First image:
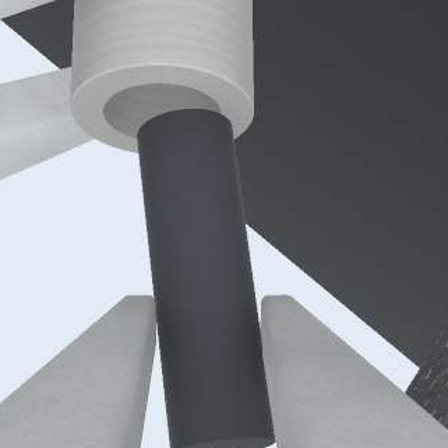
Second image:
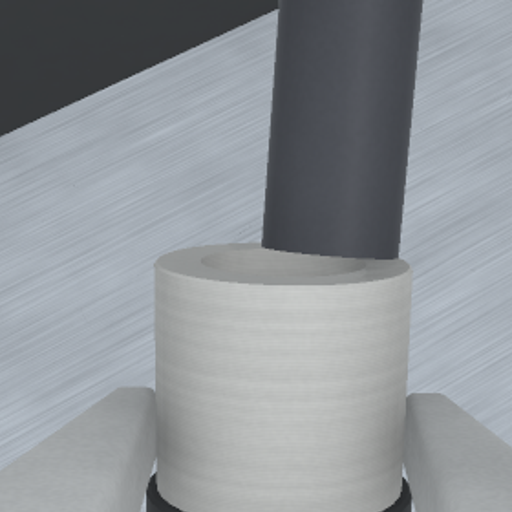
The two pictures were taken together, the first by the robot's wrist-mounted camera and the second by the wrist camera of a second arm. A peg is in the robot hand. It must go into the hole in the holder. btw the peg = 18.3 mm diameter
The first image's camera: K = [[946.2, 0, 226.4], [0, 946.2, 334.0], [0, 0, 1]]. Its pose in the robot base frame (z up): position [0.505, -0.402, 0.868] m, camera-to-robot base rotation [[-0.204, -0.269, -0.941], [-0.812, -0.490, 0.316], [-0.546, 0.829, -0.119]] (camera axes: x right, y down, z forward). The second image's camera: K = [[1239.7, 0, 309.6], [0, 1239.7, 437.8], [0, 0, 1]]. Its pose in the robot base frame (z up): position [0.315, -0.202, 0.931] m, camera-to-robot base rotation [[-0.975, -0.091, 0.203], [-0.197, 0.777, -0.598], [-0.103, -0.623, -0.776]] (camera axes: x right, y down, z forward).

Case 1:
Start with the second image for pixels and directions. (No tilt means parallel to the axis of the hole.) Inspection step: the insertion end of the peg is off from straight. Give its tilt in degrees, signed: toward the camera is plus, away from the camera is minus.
6°

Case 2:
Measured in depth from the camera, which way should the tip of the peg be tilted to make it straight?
Away from the camera

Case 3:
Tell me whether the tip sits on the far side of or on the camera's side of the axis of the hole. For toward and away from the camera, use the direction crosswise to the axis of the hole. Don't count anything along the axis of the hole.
Far side

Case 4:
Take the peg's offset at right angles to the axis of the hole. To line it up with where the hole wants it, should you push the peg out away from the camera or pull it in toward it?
Pull in

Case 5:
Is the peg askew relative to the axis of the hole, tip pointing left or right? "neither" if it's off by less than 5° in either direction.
neither

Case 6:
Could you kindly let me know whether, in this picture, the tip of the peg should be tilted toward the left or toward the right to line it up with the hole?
The tip should be tilted toward the right.
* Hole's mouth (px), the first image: (162, 114)
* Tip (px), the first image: (184, 133)
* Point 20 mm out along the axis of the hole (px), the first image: (161, 214)
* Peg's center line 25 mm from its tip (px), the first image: (199, 255)
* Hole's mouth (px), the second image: (283, 262)
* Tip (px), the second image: (330, 252)
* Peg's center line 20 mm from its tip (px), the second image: (343, 96)
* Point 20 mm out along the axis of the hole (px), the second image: (286, 105)
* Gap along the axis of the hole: 1.2 mm
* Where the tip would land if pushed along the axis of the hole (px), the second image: (329, 261)
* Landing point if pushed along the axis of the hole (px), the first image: (184, 127)

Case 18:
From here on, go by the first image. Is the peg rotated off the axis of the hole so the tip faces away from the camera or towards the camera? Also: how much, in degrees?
0°

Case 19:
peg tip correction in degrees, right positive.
7
